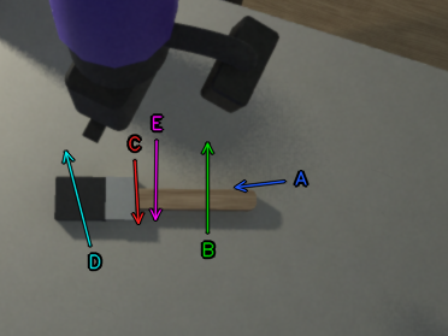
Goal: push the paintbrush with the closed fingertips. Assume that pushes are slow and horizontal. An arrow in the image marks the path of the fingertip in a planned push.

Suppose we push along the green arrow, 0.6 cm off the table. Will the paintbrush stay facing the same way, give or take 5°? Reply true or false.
false
